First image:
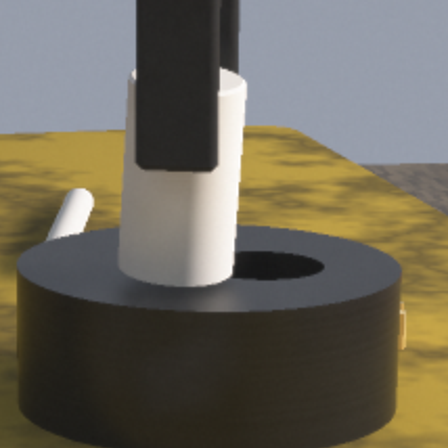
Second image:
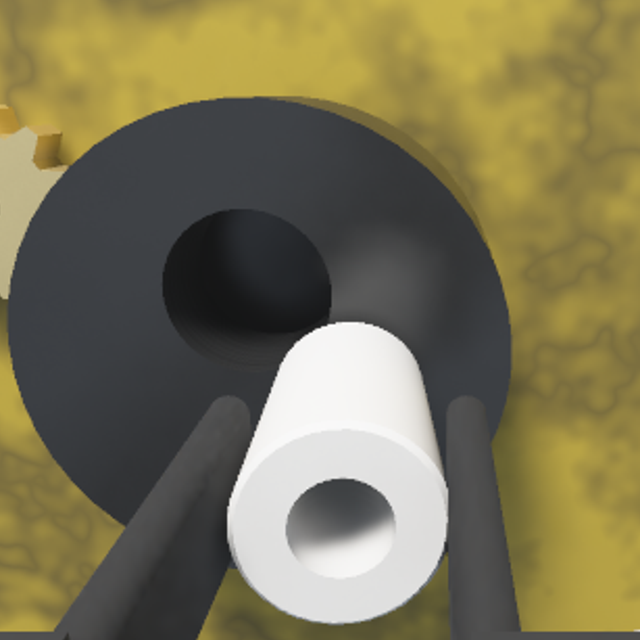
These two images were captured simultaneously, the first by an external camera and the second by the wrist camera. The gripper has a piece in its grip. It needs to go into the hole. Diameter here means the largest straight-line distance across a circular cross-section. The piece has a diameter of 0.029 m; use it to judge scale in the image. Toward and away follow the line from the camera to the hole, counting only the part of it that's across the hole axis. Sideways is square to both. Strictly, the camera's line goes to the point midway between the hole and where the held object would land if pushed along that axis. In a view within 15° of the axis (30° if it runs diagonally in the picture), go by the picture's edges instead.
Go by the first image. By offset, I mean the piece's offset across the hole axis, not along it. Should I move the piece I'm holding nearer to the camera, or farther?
I should move it farther.
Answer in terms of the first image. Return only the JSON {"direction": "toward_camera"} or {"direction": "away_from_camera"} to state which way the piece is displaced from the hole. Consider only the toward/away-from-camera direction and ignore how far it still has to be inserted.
{"direction": "toward_camera"}
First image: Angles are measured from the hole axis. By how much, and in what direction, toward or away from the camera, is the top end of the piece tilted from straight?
5.9° toward the camera
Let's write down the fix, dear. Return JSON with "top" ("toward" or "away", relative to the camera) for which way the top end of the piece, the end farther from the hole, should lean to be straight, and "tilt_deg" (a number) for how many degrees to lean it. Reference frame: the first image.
{"top": "away", "tilt_deg": 5.9}
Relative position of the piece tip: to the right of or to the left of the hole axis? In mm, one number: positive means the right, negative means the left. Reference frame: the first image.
-22.1
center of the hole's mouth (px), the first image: [261, 265]
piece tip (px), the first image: [175, 267]
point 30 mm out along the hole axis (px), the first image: [264, 150]
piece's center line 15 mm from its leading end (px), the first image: [178, 210]
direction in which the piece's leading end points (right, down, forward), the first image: [-0.07, 0.91, 0.41]
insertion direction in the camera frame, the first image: [-0.02, 0.95, 0.32]
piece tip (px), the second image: [349, 393]
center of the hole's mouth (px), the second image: [247, 293]
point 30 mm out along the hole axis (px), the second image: [196, 348]
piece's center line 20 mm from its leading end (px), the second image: [347, 435]
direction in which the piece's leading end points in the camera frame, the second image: [-0.09, -0.21, 0.97]
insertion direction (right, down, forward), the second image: [0.00, -0.27, 0.96]
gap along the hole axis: 3.1 mm
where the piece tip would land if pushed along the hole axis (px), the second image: [351, 387]
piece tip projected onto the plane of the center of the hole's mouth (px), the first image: [175, 278]
